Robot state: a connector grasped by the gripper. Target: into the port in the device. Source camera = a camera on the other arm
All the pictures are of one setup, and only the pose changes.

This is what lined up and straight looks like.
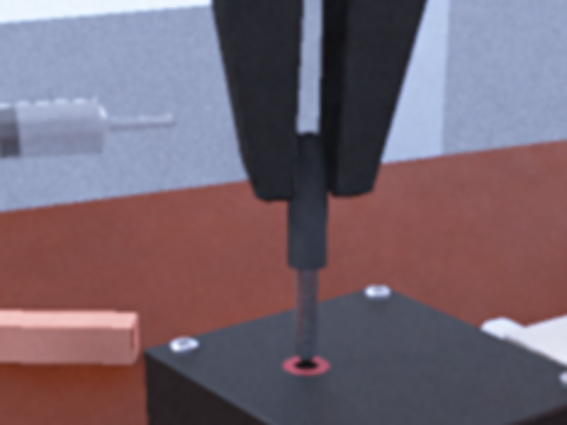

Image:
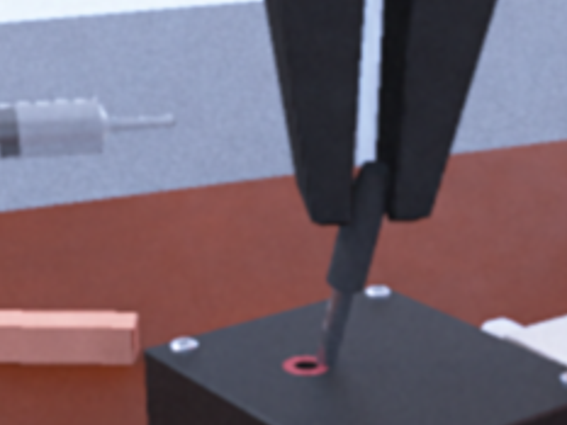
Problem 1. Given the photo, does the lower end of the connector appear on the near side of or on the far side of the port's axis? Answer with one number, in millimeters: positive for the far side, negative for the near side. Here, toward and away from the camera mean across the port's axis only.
+0.4
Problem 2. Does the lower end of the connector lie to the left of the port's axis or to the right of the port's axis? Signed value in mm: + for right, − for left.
+3.5
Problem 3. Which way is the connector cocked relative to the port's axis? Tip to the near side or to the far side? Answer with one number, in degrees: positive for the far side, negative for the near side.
+14.1
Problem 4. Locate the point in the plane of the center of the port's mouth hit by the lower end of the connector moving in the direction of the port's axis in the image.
(325, 364)
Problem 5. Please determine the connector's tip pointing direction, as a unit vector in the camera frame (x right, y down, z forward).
[-0.17, 0.72, 0.67]
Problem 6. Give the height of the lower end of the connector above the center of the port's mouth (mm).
0.6 mm

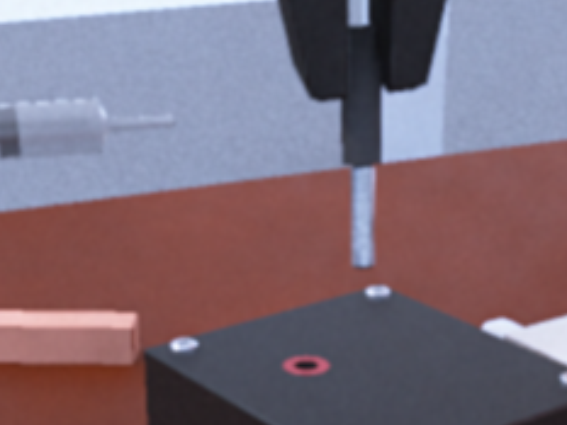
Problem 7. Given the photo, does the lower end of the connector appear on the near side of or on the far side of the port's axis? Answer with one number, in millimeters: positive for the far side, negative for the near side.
-0.4
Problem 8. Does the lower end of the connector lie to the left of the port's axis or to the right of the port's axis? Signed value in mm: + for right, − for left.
+9.9
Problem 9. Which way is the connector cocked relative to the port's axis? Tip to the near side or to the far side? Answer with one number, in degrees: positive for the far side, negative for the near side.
-14.3
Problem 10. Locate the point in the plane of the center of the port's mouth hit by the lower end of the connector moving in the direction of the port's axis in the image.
(360, 367)
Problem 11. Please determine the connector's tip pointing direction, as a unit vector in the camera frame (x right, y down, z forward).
[0.03, 0.97, 0.24]
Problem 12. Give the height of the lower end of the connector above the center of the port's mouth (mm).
19.1 mm

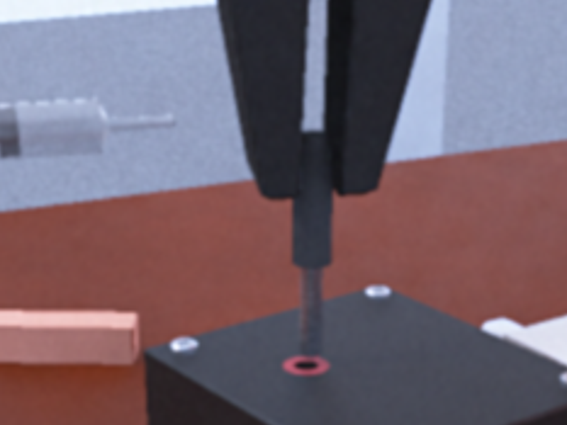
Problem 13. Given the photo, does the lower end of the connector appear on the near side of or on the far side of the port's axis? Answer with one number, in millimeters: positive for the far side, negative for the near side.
+1.0
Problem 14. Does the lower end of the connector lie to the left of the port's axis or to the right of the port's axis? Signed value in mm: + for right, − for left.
+0.8
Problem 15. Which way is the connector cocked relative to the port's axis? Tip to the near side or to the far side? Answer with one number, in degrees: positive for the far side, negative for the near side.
0.0
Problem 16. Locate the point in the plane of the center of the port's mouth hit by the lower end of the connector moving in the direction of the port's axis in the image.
(310, 363)
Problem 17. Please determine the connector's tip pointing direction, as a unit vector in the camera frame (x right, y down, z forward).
[0.01, 0.88, 0.47]
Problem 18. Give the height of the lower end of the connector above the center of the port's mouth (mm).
1.6 mm

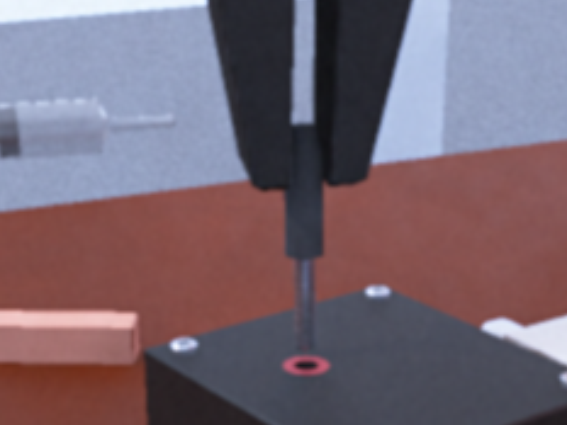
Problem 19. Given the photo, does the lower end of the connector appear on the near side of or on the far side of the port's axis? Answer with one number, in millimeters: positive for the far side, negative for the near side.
+5.0
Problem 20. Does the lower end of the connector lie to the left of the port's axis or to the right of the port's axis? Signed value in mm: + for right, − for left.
-0.2
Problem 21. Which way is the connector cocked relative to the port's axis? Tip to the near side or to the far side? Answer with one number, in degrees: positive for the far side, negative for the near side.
-2.5
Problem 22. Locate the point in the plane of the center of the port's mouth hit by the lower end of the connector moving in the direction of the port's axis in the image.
(305, 354)
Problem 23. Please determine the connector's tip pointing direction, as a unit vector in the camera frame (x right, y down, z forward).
[0.03, 0.90, 0.44]
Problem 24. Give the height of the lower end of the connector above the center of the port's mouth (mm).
1.4 mm

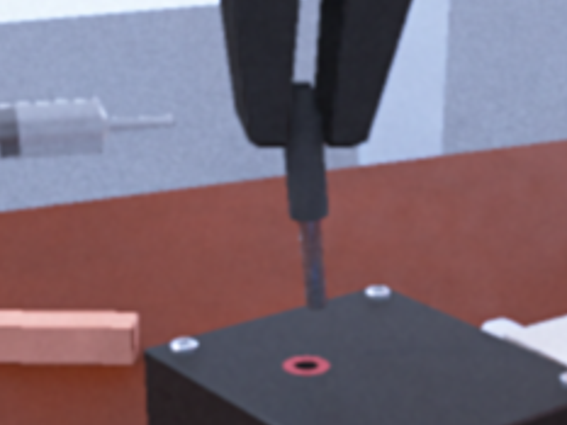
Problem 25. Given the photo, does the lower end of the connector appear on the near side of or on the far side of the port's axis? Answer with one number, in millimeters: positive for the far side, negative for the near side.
+3.5
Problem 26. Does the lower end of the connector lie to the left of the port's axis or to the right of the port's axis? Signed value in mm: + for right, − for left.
+1.8
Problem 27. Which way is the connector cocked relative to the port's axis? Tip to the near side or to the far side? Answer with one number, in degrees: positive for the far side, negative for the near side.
+4.7
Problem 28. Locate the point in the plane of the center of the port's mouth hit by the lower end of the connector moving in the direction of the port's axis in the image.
(315, 358)
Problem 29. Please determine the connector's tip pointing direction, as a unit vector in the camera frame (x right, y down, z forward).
[0.10, 0.84, 0.54]
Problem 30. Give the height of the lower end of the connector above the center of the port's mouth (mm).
10.2 mm

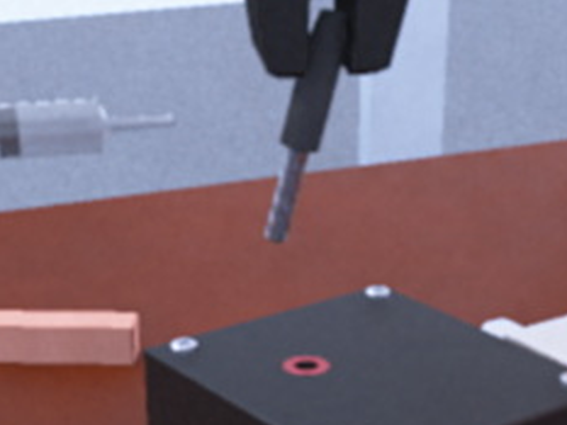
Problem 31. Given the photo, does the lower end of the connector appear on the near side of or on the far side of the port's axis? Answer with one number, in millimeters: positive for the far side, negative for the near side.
+4.6
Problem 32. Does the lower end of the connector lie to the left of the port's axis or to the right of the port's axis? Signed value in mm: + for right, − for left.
-5.8
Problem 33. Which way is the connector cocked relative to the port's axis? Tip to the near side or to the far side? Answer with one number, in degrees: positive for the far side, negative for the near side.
+3.7
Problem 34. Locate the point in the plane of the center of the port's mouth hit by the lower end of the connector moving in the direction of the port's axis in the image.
(275, 355)
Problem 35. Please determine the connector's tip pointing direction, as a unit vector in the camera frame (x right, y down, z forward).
[-0.23, 0.82, 0.52]
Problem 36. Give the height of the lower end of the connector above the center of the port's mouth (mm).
22.5 mm

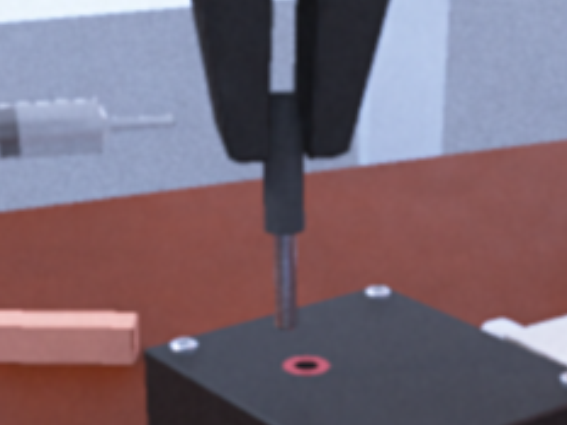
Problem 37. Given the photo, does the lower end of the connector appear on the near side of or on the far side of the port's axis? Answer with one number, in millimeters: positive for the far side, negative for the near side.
-5.2
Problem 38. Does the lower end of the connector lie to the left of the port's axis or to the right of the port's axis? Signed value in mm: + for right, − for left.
-3.6
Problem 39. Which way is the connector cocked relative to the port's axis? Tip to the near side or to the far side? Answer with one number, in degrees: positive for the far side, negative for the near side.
-1.9
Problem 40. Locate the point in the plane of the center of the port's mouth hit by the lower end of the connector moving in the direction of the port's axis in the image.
(286, 377)
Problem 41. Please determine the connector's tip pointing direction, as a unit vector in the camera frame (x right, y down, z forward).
[0.03, 0.90, 0.44]
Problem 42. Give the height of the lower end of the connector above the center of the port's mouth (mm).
9.5 mm
